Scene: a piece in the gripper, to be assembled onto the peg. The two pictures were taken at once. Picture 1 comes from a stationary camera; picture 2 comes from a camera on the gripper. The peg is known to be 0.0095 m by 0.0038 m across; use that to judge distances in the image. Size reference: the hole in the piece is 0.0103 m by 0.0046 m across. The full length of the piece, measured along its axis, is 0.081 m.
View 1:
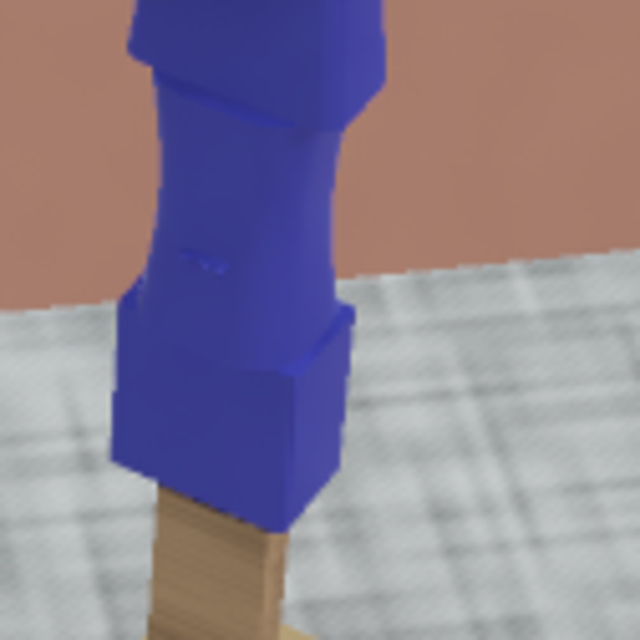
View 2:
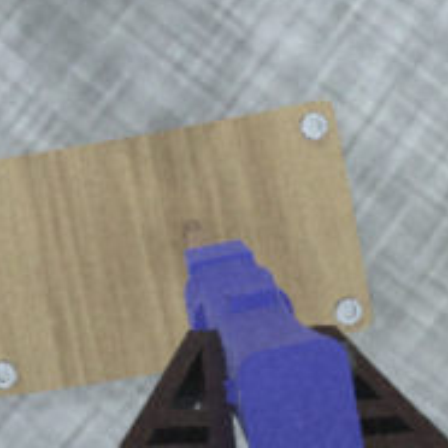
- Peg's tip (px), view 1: (224, 495)
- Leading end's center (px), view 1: (224, 465)
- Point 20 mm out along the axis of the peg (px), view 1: (241, 290)
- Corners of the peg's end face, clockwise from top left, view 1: (181, 456), (293, 504), (268, 534), (155, 486)
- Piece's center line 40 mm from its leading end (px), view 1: (258, 31)
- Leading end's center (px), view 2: (220, 289)
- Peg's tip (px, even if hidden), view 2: (218, 286)
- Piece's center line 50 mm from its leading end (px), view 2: (259, 360)
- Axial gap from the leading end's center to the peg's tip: 3 mm
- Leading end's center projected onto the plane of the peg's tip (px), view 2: (219, 286)
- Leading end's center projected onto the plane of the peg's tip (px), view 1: (221, 496)
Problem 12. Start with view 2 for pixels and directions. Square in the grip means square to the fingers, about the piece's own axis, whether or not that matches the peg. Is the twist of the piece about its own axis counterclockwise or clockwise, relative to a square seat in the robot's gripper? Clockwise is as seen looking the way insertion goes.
Counterclockwise
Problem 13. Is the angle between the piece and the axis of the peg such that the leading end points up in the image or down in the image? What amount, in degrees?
0°
